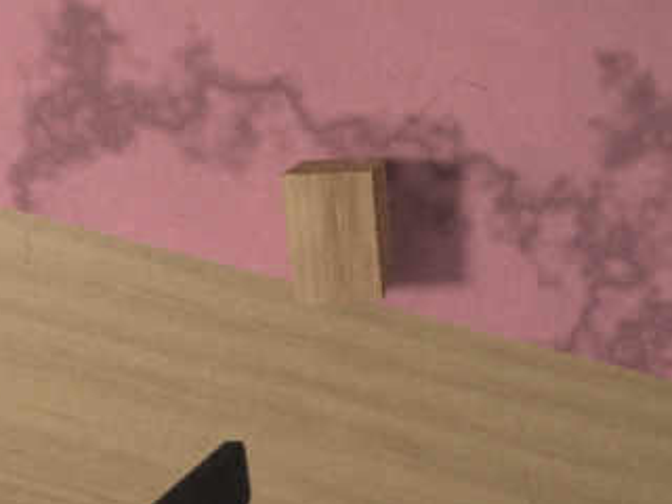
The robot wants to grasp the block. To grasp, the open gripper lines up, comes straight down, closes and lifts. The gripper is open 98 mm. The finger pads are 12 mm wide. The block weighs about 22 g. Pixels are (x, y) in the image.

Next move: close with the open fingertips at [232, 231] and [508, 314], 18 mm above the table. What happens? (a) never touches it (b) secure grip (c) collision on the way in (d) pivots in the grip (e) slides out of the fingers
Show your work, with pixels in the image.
Way in: clear.
The fingers overlap it by 11 mm from their tips.
Width at the pads: 34 mm
Once gripped, the pads press on it about 10° from head-on.
Weight: about 22 g
Center of mass: [341, 228], 12 mm horizontally from the middle of where it's gripped
The pads can hold that.
Answer: b
